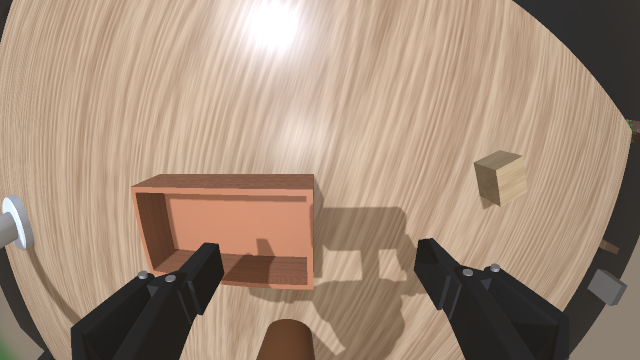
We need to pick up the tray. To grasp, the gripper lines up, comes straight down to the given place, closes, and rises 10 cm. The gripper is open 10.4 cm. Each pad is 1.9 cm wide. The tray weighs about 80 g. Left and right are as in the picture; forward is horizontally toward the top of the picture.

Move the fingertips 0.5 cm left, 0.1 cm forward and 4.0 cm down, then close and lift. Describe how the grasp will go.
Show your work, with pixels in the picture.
Open fingertips: (233, 226) and (388, 224)
Their height above the table: 3.3 cm
Way in: clear.
The fingers overlap it by 0.9 cm from their tips.
Width at the pads: 0.3 cm
Once gripped, the pads press on it head-on.
Weight: about 80 g
Center of mass: (227, 225), 6.4 cm horizontally from the middle of where it's gripped
The pads can hold that.
Answer: It's held firmly, and lifts cleanly.
